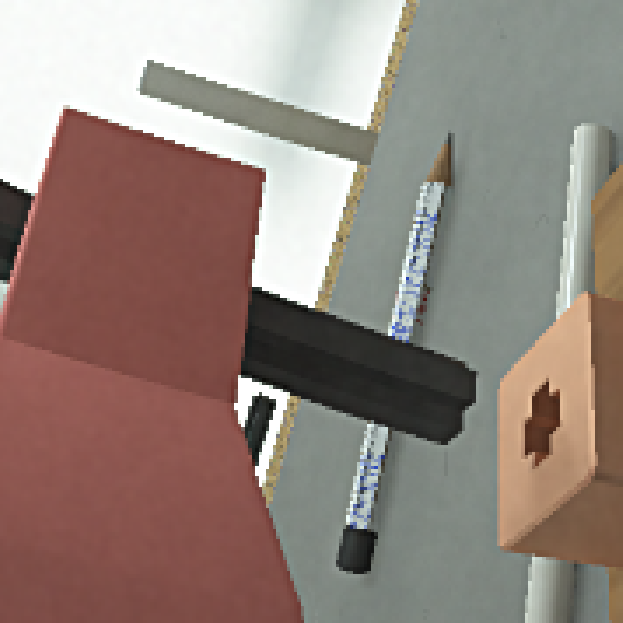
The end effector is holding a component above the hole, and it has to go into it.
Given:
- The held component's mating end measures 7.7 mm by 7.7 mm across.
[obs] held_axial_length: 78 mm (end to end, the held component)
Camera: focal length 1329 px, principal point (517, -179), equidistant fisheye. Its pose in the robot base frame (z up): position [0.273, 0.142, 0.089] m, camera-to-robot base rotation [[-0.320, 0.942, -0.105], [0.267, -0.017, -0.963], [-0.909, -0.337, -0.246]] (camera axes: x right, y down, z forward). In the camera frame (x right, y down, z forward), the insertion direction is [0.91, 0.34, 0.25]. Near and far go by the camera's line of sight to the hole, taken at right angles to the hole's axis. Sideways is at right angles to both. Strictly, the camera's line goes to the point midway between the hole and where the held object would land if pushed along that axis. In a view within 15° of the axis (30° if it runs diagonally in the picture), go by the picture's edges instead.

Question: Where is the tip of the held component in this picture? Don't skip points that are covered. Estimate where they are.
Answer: (456, 403)
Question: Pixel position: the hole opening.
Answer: (540, 423)
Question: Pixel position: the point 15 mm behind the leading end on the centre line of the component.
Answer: (309, 353)
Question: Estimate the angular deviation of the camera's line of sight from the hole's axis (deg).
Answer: 67 degrees
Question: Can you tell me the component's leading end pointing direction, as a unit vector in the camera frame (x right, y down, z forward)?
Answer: [0.86, 0.44, 0.26]
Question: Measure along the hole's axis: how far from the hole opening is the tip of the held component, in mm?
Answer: 9.3 mm
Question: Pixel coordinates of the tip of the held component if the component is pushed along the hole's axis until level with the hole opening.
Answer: (546, 423)
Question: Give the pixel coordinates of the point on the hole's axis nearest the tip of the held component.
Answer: (450, 404)
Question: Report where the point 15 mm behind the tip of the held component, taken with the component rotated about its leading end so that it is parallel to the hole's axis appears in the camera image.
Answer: (303, 367)
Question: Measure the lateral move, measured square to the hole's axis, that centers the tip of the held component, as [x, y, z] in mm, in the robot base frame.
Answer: [0.6, -1.3, 0.0]
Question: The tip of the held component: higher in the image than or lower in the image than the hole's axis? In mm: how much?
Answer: Higher, 0.2 mm
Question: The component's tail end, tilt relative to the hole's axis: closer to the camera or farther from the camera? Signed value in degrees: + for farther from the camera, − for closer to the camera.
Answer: -4
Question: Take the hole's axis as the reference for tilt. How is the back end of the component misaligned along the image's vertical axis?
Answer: Tilted up
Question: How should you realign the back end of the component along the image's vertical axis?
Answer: Tilt it down
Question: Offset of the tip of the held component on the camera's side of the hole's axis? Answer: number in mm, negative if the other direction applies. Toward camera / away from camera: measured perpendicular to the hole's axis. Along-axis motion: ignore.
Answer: 1.5
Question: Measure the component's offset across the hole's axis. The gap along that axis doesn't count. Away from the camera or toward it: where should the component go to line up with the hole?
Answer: Away from it
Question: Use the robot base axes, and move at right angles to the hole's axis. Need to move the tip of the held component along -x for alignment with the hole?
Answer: No
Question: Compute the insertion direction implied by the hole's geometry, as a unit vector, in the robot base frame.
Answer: [0.00, 0.00, -1.00]
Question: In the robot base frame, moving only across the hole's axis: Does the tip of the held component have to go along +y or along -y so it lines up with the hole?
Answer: -y
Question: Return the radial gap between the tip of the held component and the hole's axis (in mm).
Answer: 1.5 mm
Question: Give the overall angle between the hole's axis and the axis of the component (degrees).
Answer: 6 degrees
